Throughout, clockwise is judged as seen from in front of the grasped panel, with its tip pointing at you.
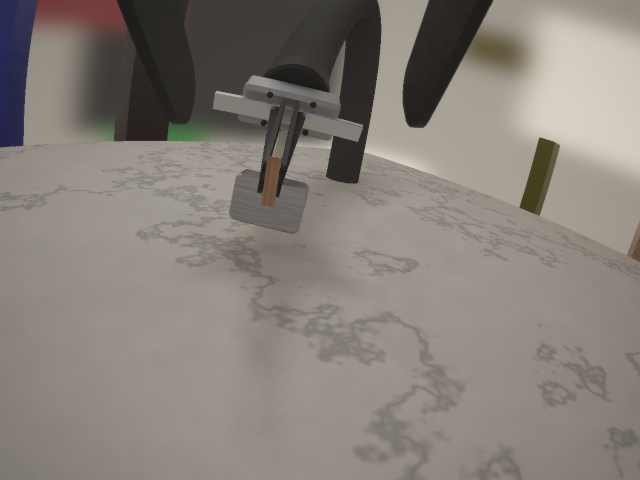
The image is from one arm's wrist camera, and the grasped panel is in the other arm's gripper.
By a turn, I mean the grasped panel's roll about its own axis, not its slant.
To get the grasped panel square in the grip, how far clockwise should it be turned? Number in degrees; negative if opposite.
5

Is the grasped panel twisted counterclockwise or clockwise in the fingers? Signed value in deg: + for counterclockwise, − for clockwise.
5
